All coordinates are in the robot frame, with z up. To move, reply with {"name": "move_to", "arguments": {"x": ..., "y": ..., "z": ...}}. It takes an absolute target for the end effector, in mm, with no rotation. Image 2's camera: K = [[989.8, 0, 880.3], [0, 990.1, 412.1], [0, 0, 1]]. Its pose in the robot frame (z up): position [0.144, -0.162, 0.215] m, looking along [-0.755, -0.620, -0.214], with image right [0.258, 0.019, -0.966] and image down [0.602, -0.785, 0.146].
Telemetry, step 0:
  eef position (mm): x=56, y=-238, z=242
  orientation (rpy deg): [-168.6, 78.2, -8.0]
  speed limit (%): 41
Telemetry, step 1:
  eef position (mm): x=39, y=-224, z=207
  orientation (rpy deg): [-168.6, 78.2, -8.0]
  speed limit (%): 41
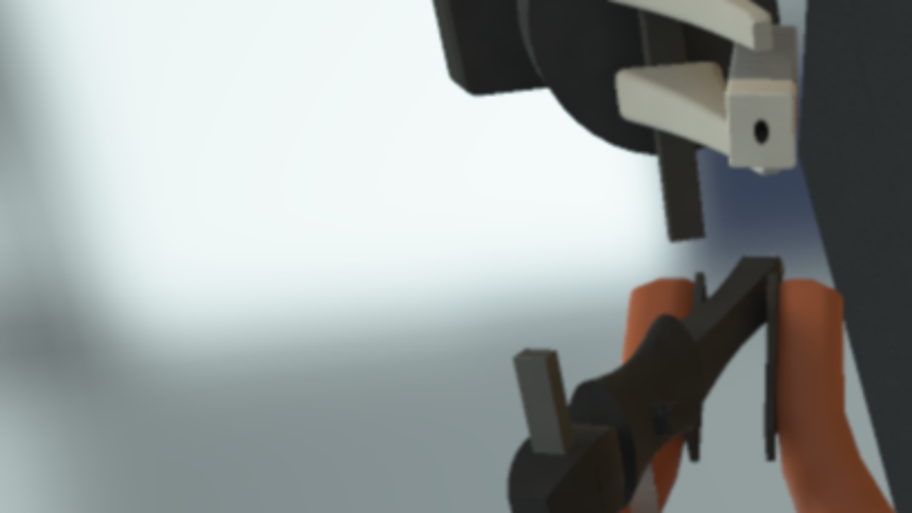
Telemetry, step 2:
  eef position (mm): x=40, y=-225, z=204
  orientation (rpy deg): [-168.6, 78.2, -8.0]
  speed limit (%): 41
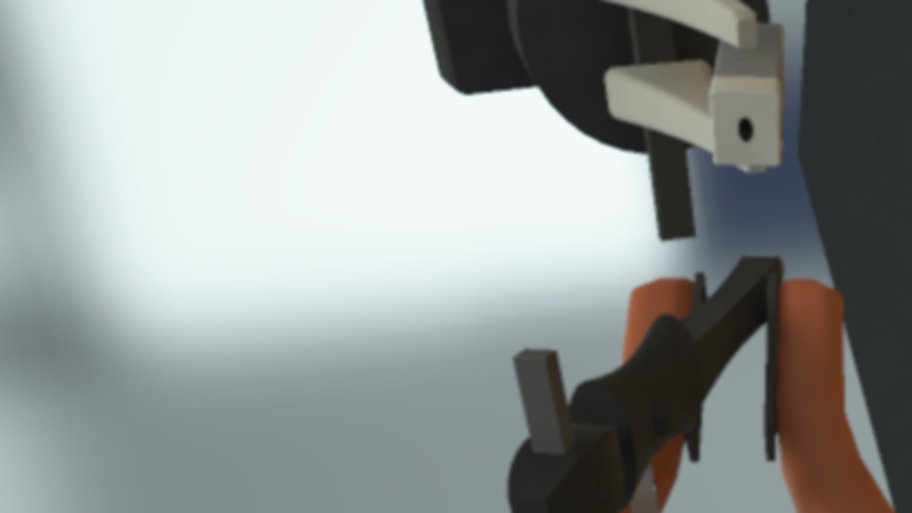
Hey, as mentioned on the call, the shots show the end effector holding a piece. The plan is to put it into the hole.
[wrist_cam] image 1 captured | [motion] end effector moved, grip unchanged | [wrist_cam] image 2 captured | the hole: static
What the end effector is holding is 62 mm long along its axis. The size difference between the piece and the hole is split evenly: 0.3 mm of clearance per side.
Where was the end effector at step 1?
x=39, y=-224, z=207

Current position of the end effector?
x=40, y=-225, z=204

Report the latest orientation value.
[-168.6, 78.2, -8.0]

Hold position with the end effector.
{"name": "move_to", "arguments": {"x": 40, "y": -225, "z": 204}}
